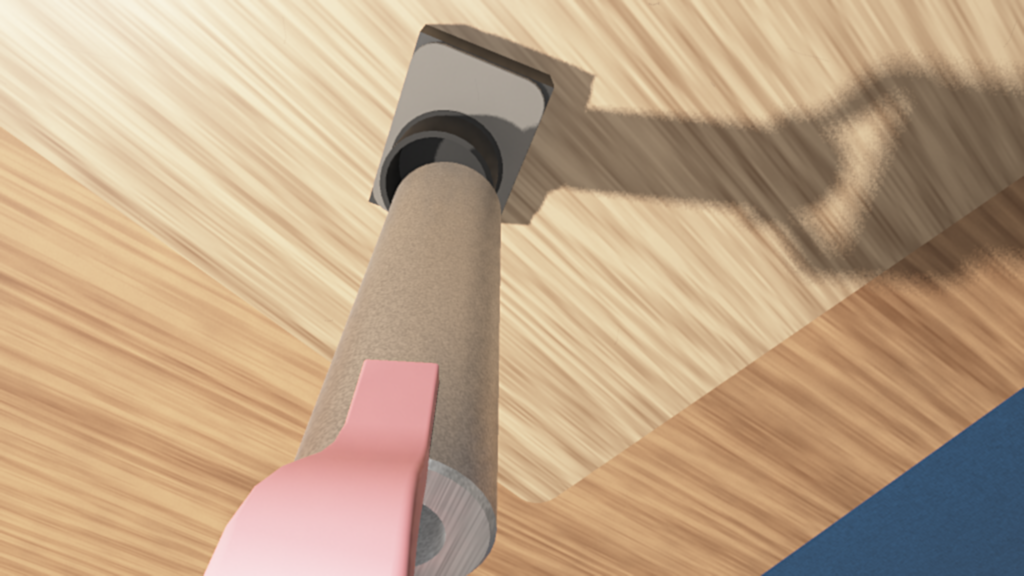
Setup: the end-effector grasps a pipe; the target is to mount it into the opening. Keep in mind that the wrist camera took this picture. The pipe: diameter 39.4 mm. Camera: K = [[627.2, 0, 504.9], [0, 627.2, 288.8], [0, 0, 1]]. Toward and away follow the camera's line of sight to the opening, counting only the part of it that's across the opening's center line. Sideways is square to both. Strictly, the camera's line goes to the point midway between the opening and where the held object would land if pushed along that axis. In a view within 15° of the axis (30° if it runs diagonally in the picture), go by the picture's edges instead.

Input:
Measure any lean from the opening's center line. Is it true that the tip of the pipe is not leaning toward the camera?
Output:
No
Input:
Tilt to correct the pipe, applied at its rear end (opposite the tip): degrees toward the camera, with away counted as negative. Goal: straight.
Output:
2°
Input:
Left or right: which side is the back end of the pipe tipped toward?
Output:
Right
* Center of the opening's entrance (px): (436, 188)
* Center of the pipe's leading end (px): (446, 213)
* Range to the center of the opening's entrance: 25.5 cm
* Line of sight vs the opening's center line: 21°
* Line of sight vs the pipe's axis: 25°
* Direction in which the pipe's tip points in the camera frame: [0.00, -0.52, 0.85]
